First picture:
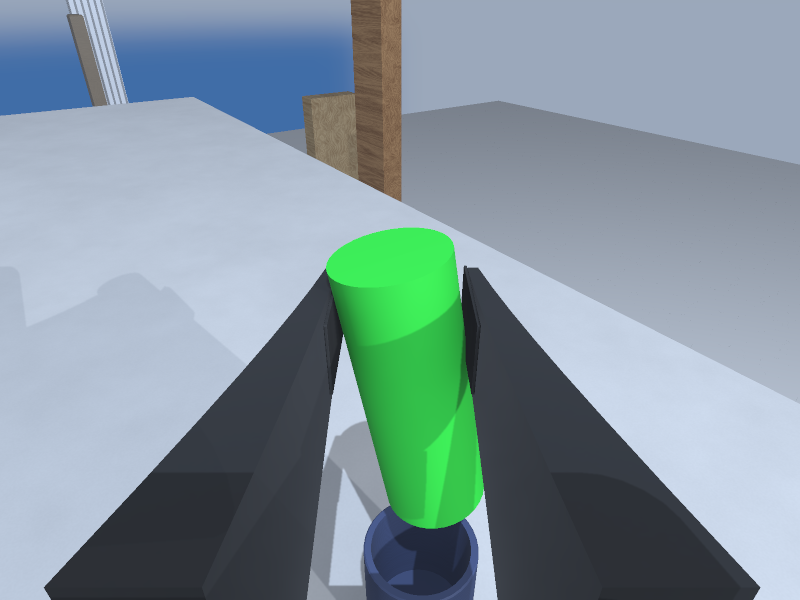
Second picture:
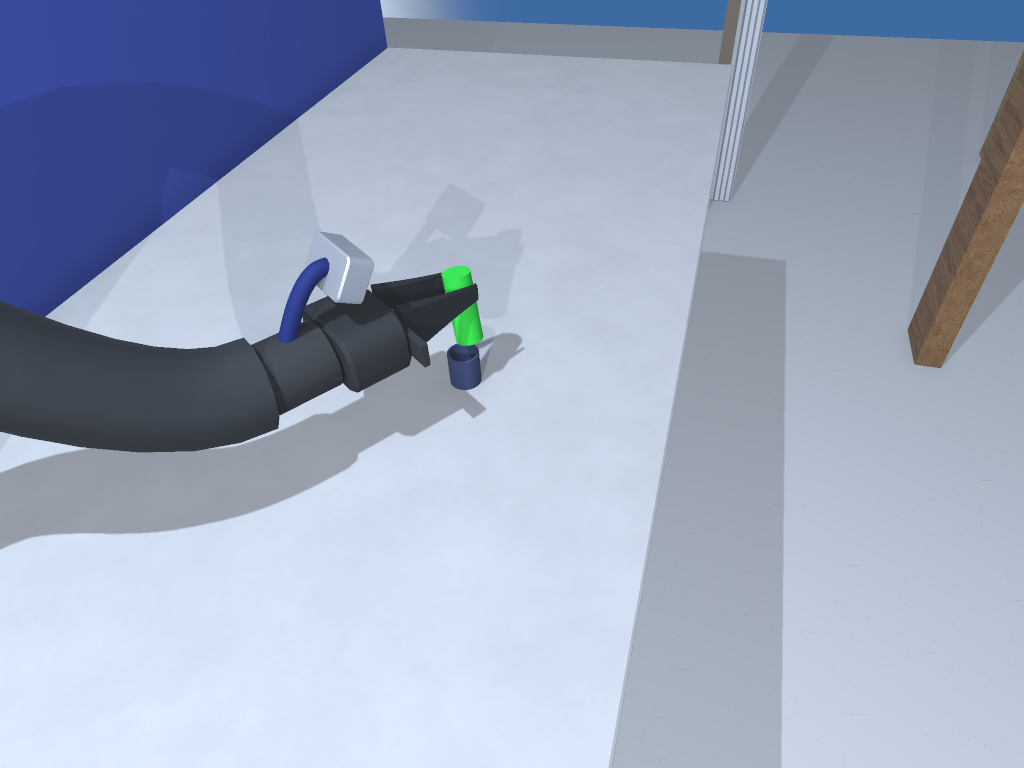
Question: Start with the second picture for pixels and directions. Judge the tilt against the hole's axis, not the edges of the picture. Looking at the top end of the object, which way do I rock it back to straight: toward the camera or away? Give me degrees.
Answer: Toward the camera, 8°
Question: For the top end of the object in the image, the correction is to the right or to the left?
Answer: right
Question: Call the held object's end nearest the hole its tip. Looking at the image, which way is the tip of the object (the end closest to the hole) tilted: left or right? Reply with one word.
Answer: right
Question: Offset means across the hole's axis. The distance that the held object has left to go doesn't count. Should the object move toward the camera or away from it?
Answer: toward
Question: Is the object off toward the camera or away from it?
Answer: away
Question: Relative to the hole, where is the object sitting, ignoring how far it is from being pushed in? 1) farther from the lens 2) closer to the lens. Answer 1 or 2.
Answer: 1
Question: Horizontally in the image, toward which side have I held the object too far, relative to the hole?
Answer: The right.
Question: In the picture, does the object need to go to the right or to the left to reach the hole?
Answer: It needs to go to the left.
